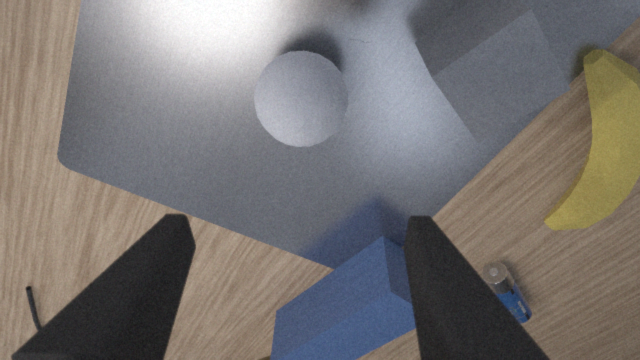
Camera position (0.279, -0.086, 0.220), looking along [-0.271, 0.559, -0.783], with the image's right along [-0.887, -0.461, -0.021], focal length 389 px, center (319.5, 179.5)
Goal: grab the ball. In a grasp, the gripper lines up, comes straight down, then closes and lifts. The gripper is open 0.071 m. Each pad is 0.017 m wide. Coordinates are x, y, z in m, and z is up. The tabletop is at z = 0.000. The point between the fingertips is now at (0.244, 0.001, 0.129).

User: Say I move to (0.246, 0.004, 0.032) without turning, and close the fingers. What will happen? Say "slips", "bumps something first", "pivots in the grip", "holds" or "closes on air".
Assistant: holds

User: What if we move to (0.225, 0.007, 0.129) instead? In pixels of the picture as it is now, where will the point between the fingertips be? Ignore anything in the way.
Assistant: (339, 260)

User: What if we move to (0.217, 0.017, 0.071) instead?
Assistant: (341, 183)
